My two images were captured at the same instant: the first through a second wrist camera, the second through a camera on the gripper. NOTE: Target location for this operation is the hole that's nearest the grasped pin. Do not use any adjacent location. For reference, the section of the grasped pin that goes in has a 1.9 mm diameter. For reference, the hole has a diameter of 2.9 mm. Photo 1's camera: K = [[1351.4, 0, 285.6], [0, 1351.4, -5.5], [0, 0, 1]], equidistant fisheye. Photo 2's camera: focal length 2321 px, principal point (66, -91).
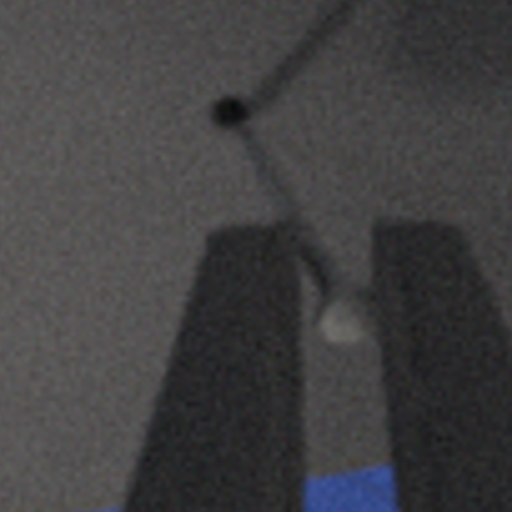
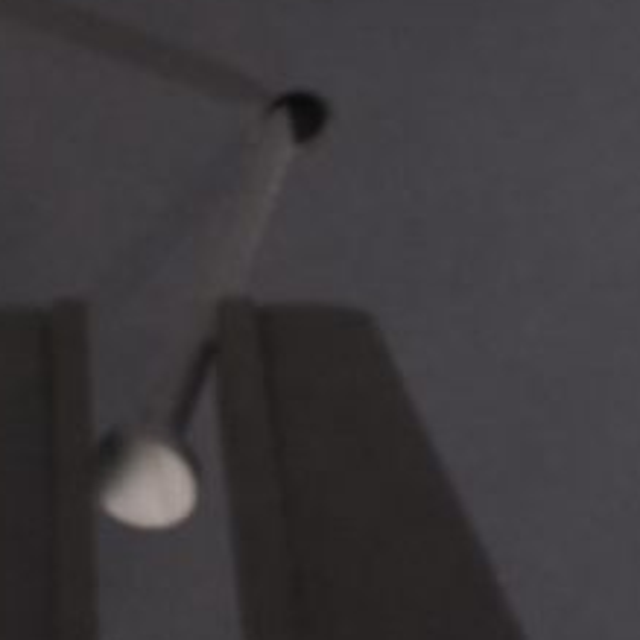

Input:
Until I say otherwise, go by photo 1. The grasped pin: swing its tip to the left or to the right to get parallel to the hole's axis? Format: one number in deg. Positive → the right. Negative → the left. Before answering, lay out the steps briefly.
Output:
Tip at (239, 126)
20 mm back along its center line: (314, 253)
If it were straight, that would be at (234, 270)
The difference has a component of 79.3 px to the right
At about 14.1 px/mm, that's 79.3 / 14.1 = 5.6 mm
Its rear end leans asin(5.6 / 20) = 16° that way, so its tip points to the left
Answer: 16
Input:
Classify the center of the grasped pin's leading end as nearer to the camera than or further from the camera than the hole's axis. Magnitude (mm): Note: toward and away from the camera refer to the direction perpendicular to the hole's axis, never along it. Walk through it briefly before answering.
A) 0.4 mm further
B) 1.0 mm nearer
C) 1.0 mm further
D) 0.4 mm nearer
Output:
Photo 1: tip at (239, 126), hole at (230, 115)
Photo 2: tip at (284, 107), hole at (298, 123)
Let g be the gap along the axis, d the offset away from photo 1's camera, and s the offset to the right in photo 1
s ≈ 0.8 mm
In photo 1 it looks 0.9 mm out along the axis: 0.51 g + 0.86 d - 0.01 s = 0.9
In photo 2 it looks -0.9 mm out along the axis: 0.5 g - 0.83 d - 0.23 s = -0.9
Solving: g = 0.2 mm, d = 1.0 mm
Answer: C
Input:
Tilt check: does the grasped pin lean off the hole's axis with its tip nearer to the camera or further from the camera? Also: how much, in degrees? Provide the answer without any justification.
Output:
Further, 3°
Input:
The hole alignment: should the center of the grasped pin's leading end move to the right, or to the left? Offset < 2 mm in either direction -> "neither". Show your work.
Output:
Tip at (239, 126), hole at (230, 115)
Gap along the axis ≈ 0.2 mm
Pushed straight in, it lands at (239, 125)
Its miss has a component of 9.3 px to the right
Scale that way ≈ 11.99 px/mm
Offset = 9.3 / 11.99 = 0.8 mm
Answer: neither
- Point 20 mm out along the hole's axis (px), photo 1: (223, 258)
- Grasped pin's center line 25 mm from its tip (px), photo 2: (160, 432)
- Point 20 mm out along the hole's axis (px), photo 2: (348, 367)
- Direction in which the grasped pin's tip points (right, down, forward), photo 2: [0.27, -0.43, 0.86]
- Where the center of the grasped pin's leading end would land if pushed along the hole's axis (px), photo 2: (284, 105)
